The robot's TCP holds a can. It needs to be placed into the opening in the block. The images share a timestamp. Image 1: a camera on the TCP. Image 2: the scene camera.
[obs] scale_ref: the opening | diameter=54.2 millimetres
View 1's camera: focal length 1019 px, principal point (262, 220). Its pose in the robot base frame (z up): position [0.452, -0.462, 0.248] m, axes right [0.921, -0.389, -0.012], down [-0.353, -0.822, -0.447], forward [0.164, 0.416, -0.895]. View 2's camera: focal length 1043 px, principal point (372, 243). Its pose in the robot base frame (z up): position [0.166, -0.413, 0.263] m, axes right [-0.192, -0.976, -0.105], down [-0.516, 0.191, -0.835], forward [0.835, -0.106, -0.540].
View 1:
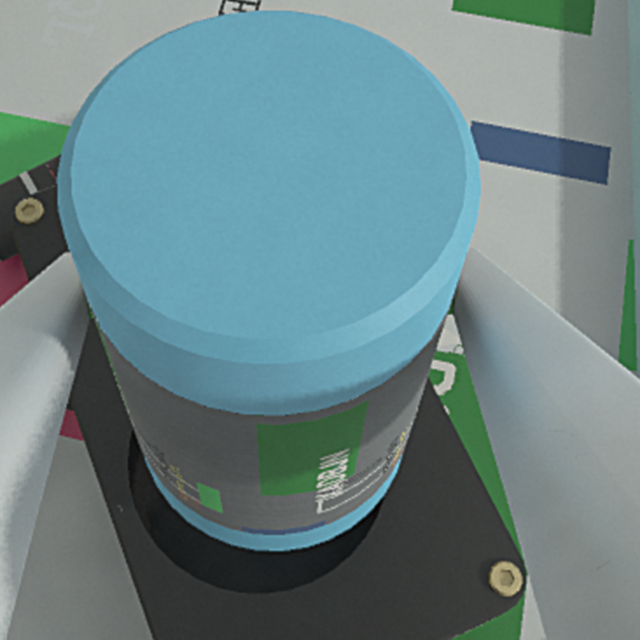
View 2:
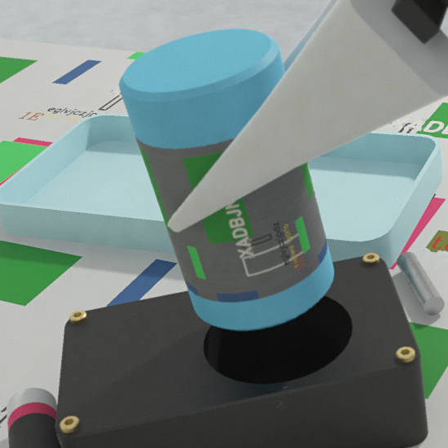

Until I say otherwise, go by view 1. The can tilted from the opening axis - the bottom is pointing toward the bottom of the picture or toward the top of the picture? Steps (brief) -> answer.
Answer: Bottom at (273, 418)
50 mm back along its center line: (270, 302)
If it were straight, that would be at (272, 327)
The difference has a component of 24.7 px toward the top of the picture
At about 6.23 px/mm, that's 24.7 / 6.23 = 4.0 mm
Its rear end leans asin(4.0 / 50) = 5° that way, so its bottom points toward the bottom of the picture
Answer: down
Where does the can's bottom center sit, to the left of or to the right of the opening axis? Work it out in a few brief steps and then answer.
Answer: Bottom at (273, 418), opening at (258, 455)
Gap along the axis ≈ 17.6 mm
Pushed straight in, it lands at (273, 441)
Its miss has a component of 15.2 px to the right
Scale that way ≈ 4.81 px/mm
Offset = 15.2 / 4.81 = 3.2 mm
Answer: right
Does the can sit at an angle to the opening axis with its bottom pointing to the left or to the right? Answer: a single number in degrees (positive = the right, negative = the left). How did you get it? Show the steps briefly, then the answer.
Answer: Bottom at (273, 418)
50 mm back along its center line: (270, 302)
If it were straight, that would be at (272, 327)
The difference has a component of 1.3 px to the left
At about 6.66 px/mm, that's 1.3 / 6.66 = 0.2 mm
Its rear end leans asin(0.2 / 50) = 0° that way
Answer: 0
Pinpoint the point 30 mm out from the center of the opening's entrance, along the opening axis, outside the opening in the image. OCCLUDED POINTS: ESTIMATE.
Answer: (255, 416)
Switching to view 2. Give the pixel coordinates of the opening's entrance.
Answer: (277, 334)
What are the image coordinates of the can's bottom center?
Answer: (264, 289)
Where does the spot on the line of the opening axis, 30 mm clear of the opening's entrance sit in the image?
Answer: (264, 266)
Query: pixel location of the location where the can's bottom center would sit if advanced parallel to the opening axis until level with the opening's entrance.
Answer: (272, 328)
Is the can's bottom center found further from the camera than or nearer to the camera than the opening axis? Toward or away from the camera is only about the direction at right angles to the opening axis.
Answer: further
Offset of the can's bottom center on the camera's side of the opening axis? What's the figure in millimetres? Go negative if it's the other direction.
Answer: -4.1
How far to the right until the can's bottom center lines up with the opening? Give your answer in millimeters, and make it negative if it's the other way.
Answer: +1.5
